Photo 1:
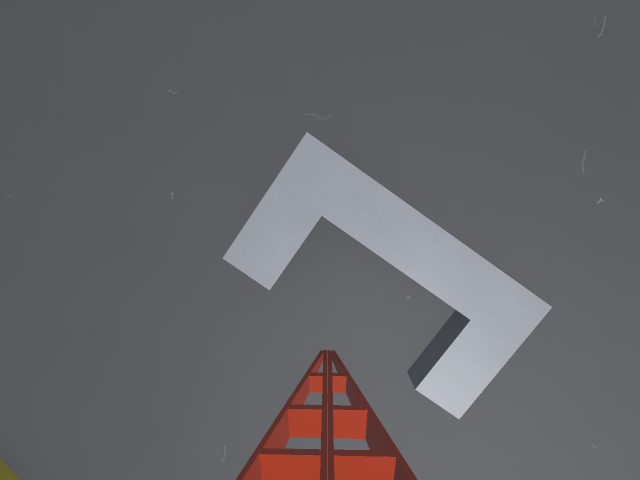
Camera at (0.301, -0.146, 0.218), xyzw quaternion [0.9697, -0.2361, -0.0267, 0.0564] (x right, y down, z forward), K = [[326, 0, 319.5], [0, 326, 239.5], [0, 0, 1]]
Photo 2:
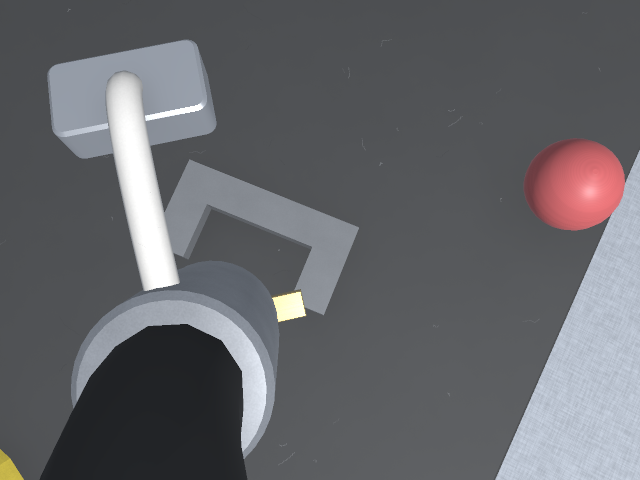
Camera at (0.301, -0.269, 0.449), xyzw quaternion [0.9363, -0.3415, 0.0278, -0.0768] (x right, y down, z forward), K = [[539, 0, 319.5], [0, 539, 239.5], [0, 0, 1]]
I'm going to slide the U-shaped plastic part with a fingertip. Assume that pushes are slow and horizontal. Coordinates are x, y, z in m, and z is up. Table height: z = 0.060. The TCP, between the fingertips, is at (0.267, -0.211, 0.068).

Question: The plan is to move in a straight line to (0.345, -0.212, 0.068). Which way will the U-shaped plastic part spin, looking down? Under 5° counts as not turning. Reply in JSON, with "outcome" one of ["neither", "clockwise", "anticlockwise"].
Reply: {"outcome": "anticlockwise"}

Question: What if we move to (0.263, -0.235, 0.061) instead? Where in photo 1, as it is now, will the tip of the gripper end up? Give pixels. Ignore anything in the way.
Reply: (341, 390)

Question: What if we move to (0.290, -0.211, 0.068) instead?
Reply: (369, 333)

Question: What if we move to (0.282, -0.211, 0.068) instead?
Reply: (354, 340)

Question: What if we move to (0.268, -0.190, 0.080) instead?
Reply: (306, 326)
